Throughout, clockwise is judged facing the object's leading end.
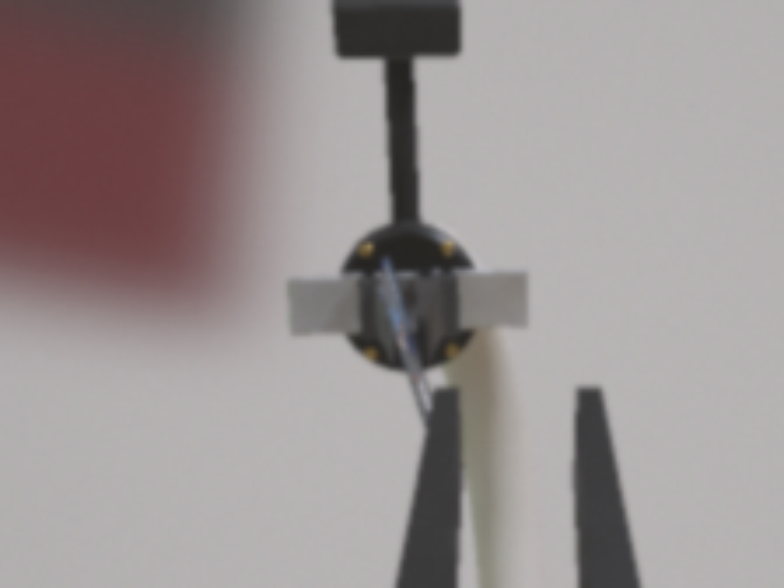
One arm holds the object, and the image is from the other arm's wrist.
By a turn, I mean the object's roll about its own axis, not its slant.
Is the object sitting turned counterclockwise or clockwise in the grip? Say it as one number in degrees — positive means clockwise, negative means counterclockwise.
-16
